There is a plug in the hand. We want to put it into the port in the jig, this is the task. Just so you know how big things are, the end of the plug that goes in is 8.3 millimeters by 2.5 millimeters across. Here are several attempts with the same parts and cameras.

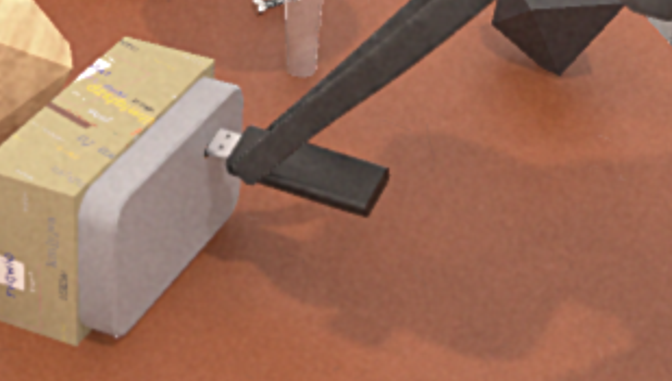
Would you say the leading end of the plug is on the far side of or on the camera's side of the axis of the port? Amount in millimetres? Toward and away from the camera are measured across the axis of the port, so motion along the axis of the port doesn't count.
camera's side, 1 mm
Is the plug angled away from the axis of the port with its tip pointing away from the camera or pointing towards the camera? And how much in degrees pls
away, 2°
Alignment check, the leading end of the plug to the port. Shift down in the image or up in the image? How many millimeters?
down, 1 mm
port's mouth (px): (212, 146)
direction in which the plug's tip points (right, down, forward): [-0.86, -0.28, 0.43]

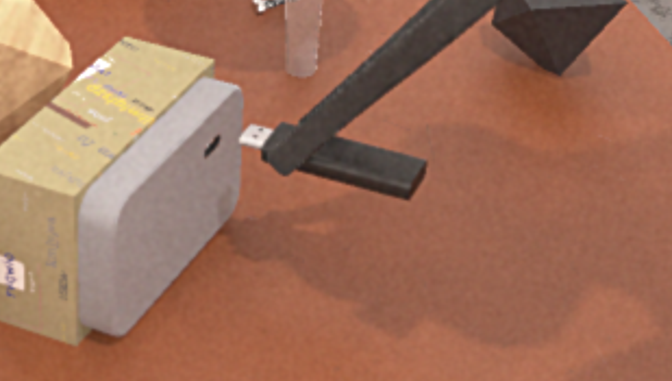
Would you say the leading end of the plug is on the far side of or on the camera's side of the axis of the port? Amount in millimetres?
camera's side, 2 mm
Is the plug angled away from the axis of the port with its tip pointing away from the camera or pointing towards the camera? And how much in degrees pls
towards, 3°
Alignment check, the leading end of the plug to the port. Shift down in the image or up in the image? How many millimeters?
down, 5 mm
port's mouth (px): (212, 146)
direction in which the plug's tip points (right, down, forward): [-0.91, -0.25, 0.34]

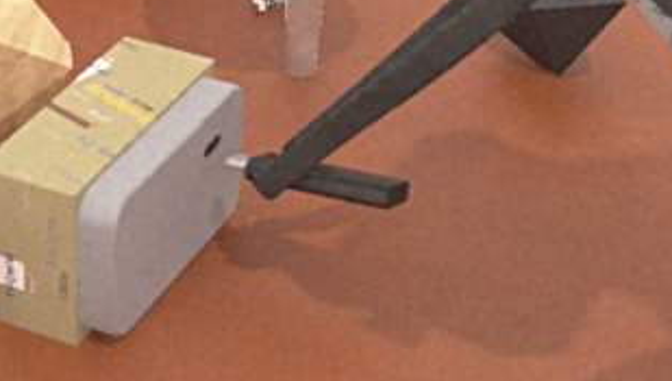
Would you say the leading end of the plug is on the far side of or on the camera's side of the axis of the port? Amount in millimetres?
far side, 1 mm
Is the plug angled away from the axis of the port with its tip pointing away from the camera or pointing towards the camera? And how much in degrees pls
away, 6°
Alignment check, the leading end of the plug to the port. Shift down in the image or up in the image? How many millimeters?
up, 2 mm
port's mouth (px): (212, 146)
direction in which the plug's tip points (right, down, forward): [-0.86, -0.18, 0.48]

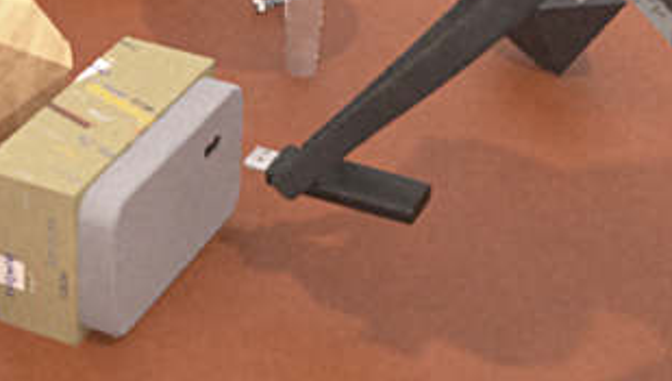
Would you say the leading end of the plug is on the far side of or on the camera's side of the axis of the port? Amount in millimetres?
0 mm
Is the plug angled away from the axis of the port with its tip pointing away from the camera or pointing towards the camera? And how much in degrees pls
0°
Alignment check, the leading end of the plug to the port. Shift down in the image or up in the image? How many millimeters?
0 mm
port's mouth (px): (212, 146)
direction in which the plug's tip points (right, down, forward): [-0.88, -0.25, 0.39]

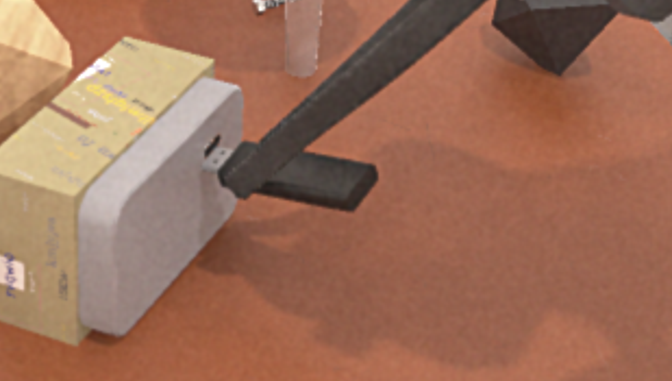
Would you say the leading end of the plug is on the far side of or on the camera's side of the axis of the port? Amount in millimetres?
camera's side, 2 mm
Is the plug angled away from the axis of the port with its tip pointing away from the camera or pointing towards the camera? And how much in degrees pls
away, 15°
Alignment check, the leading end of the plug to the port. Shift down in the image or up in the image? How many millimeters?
up, 3 mm
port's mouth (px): (212, 146)
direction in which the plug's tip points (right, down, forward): [-0.78, -0.15, 0.61]

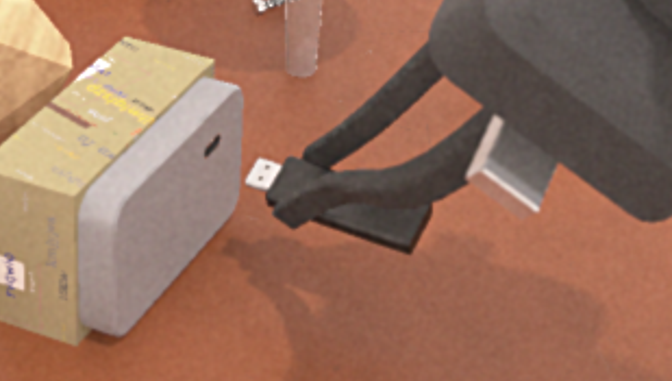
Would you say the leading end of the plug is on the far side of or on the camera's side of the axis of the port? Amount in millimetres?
camera's side, 3 mm
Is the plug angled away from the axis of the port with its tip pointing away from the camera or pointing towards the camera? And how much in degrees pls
away, 1°
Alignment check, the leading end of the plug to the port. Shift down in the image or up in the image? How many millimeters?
up, 3 mm
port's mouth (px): (212, 146)
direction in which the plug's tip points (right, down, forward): [-0.86, -0.30, 0.40]
